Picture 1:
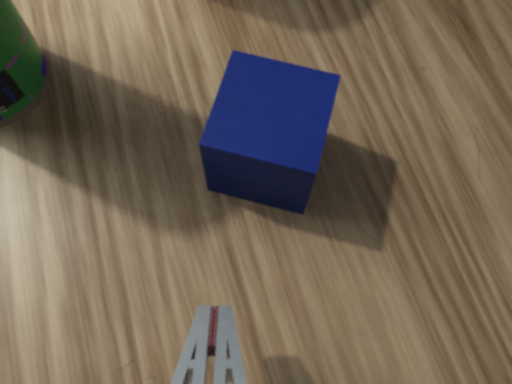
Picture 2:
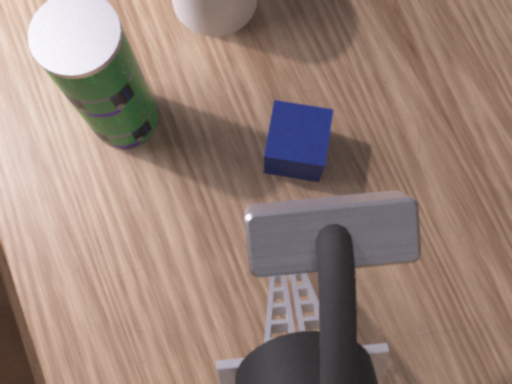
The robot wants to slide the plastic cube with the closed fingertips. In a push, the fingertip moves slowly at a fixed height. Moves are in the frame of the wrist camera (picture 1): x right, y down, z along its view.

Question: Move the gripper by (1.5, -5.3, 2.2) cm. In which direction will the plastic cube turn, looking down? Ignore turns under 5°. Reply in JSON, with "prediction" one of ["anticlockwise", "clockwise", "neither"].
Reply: {"prediction": "neither"}

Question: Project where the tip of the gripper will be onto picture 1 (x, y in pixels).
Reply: (259, 156)

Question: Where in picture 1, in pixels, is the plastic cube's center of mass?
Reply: (269, 136)

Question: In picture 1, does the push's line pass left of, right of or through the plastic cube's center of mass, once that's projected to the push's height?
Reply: Through it

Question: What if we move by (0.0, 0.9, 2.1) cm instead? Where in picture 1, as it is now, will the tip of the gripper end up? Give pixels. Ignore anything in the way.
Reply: (219, 321)
